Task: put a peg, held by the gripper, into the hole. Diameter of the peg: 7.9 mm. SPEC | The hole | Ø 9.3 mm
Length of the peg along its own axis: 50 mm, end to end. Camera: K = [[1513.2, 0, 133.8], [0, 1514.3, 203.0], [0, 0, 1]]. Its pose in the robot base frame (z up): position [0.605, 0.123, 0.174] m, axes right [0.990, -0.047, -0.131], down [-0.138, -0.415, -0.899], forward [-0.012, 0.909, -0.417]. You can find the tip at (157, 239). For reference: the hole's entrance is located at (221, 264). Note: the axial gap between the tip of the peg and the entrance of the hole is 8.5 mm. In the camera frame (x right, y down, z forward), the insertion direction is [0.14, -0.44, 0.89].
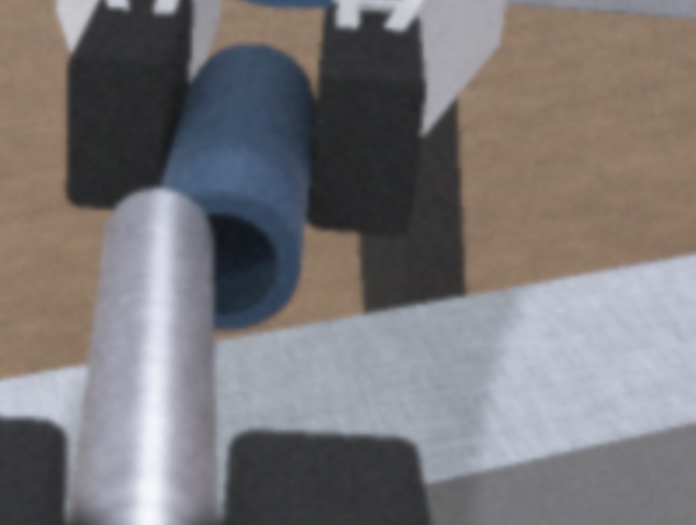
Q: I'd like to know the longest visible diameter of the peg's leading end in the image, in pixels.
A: 106 px
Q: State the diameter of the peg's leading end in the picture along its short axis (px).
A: 97 px
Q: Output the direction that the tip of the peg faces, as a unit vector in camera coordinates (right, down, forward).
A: [0.03, -0.39, 0.92]
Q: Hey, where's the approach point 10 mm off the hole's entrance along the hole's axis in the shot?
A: (210, 327)
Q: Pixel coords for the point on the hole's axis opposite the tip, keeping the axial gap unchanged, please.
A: (211, 317)
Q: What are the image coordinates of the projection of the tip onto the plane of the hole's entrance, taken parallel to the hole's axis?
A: (171, 190)
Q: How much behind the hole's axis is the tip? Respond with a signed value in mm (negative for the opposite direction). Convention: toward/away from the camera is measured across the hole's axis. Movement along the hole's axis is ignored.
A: -6
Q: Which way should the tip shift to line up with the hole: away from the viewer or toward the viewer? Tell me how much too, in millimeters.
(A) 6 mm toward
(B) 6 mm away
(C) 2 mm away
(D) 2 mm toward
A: B
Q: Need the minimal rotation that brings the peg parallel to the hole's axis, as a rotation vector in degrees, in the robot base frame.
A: [3, 0, -6]
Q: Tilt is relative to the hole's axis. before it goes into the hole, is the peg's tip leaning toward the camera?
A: no
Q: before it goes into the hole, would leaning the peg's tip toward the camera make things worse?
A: no
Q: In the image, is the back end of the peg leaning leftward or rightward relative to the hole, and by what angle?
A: Rightward, 5°
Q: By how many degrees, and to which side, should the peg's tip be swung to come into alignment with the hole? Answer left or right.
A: 5 degrees, right
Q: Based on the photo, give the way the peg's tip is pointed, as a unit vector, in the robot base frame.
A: [0.08, 1.00, -0.04]
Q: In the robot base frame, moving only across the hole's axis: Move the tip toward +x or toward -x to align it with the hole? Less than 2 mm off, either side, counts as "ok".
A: +x
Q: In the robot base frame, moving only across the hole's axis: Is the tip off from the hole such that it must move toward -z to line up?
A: Yes
